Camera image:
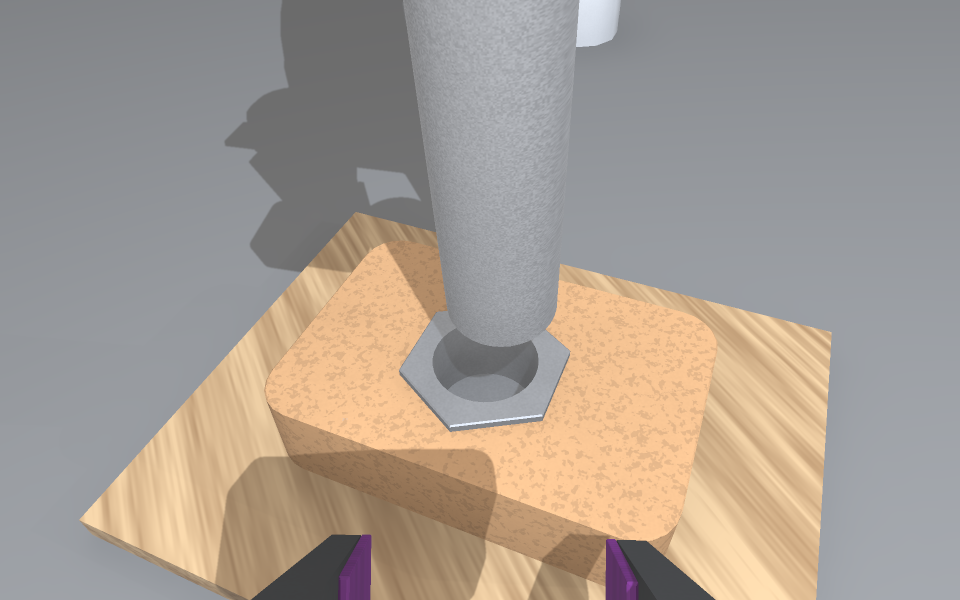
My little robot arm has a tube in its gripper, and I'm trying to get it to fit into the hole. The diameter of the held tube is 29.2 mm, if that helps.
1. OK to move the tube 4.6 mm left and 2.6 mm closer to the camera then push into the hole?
Not yet. Tilt the tube's back end 8 degrees farther from the camera, pivoting on its tip. Then make that move, and push it straight in.
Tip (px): [501, 300]
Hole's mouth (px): [485, 359]
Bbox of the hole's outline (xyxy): [432, 321, 538, 402]
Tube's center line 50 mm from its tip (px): [496, 152]
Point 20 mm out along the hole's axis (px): [484, 309]
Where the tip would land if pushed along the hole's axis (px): [501, 352]
